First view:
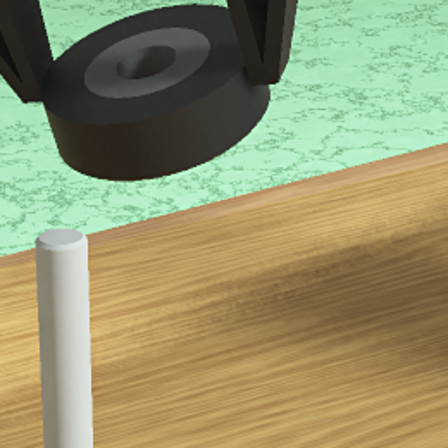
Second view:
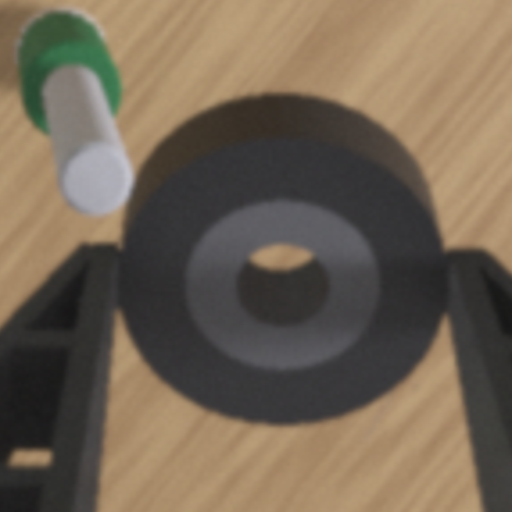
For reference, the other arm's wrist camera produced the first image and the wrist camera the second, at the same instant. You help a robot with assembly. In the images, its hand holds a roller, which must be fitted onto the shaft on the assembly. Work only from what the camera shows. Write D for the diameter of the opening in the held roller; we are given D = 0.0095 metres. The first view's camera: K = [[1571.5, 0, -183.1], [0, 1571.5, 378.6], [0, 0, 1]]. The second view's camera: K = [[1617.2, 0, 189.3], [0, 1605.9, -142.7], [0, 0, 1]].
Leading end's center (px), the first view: (162, 121)
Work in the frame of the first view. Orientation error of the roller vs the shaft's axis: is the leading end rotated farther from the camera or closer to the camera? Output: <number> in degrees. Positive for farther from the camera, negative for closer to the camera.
12.0
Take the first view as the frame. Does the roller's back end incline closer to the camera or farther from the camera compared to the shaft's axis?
Closer
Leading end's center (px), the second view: (279, 230)
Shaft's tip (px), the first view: (60, 236)
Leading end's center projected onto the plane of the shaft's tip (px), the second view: (247, 182)
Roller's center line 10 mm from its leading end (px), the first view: (147, 67)
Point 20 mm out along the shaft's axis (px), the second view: (106, 223)
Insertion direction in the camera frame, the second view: [-0.12, -0.03, 0.99]
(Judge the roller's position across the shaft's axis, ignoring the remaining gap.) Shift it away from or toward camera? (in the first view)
Away
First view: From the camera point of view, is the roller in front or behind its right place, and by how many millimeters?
In front, 7.6 mm
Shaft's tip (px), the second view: (95, 180)
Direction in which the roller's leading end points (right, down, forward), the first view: [0.36, 0.74, 0.57]
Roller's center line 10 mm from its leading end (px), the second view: (282, 281)
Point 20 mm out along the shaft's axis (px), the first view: (56, 123)
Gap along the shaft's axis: 22.1 mm
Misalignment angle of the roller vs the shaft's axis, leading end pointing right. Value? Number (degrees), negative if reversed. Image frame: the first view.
13.4
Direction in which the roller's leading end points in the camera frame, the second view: [0.03, -0.30, 0.95]
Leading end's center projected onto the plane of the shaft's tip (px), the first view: (163, 250)
